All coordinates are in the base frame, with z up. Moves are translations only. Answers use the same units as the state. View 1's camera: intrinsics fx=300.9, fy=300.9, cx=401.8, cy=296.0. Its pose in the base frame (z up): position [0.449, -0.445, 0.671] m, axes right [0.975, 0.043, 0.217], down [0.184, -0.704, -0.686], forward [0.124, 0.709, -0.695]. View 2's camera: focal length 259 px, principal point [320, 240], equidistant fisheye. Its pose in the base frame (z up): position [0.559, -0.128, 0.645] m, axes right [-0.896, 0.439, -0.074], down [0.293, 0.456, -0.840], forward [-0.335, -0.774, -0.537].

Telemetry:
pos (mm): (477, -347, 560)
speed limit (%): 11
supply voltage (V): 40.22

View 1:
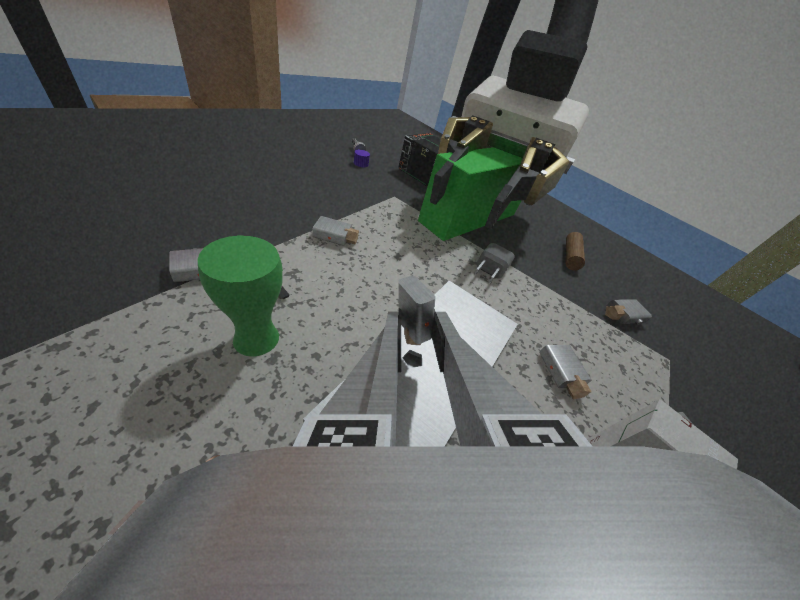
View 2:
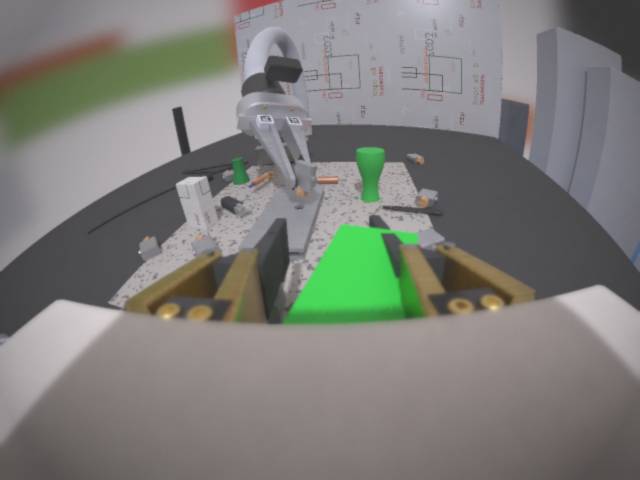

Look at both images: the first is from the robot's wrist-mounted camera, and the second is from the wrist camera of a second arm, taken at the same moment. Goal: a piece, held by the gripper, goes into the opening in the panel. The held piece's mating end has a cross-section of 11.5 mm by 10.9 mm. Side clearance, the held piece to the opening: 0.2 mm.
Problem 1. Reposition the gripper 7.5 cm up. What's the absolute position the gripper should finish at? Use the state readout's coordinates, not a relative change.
(477, -347, 635)
